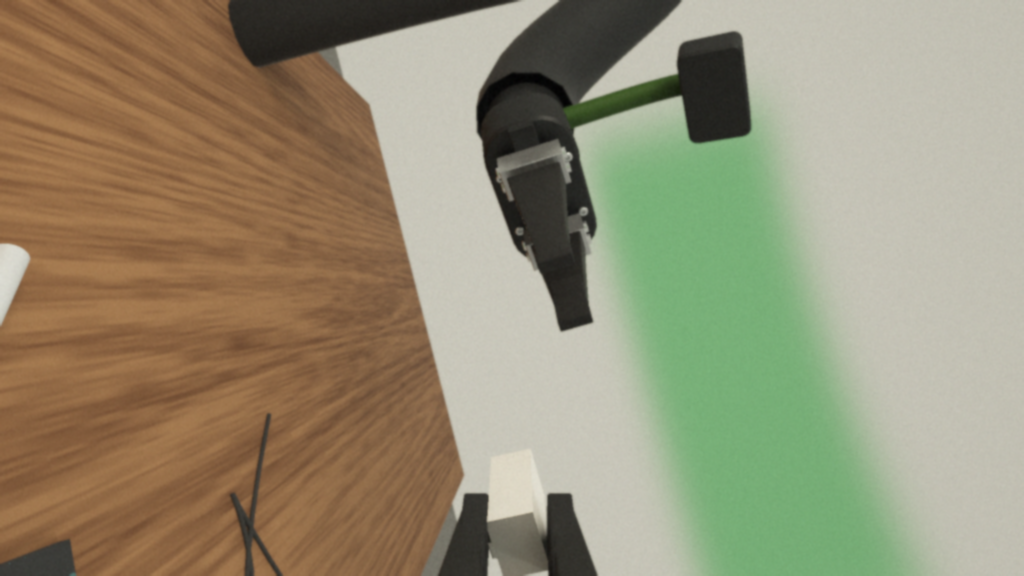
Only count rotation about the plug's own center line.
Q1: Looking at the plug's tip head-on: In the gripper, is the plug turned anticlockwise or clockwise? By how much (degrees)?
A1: clockwise, 15 degrees

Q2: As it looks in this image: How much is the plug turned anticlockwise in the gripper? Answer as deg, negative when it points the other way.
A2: 15
